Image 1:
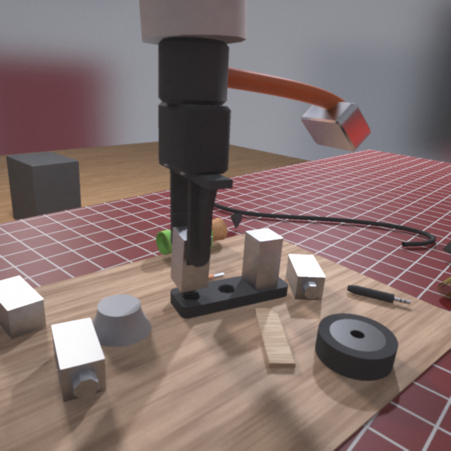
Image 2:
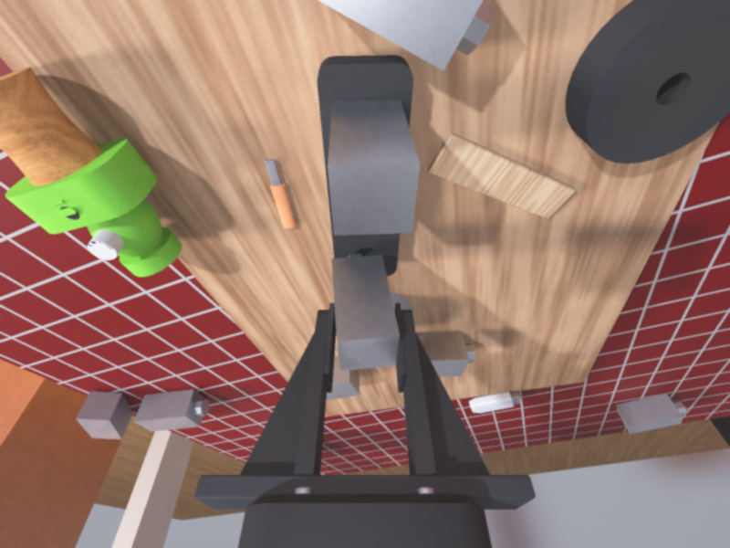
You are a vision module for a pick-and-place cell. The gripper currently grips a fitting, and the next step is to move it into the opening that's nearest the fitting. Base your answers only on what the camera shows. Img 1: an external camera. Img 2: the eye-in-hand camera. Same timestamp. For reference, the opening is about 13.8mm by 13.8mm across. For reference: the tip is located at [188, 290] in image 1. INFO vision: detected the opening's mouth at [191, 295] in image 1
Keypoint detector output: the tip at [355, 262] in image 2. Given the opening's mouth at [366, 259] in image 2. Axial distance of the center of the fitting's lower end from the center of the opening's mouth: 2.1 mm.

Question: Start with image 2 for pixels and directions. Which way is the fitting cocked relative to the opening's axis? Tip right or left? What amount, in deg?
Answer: left, 4°
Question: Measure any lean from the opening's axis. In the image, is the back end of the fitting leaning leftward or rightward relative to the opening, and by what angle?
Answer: Rightward, 4°
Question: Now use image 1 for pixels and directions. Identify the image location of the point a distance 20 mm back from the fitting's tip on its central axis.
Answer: [189, 269]
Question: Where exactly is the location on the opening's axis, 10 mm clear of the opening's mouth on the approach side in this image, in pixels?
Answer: [191, 284]
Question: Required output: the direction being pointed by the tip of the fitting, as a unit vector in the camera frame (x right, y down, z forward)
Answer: [-0.10, 0.91, 0.40]
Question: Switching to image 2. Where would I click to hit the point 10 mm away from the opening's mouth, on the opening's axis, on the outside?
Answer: [367, 273]
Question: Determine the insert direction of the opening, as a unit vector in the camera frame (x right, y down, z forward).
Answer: [-0.04, -0.72, 0.69]
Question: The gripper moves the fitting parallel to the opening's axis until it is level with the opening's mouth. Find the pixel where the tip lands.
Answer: [355, 260]
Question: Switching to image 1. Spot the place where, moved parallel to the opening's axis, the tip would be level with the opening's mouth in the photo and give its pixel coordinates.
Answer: [188, 292]
